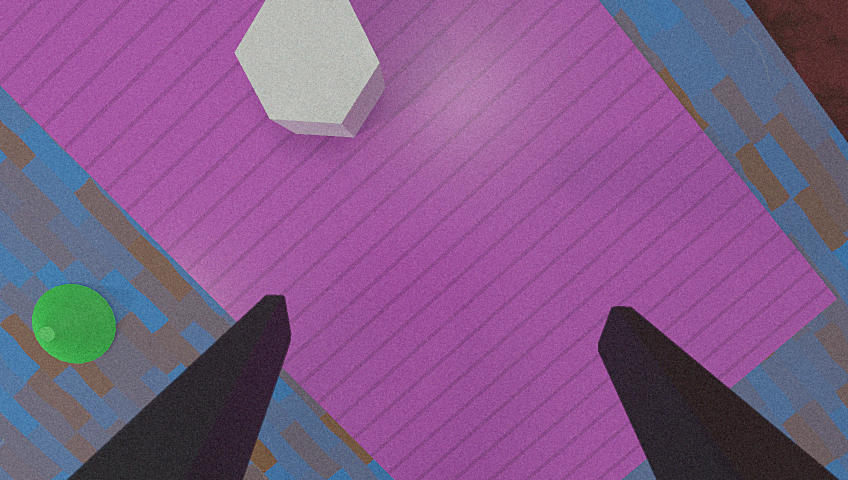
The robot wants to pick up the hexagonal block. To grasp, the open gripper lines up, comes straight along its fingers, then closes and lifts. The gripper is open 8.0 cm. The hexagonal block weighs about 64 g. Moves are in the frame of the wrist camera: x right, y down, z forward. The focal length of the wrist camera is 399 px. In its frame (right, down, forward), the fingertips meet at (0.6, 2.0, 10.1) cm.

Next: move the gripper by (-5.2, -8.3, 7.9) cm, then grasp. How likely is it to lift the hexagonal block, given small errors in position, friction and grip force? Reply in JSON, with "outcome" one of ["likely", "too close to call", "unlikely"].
{"outcome": "too close to call"}
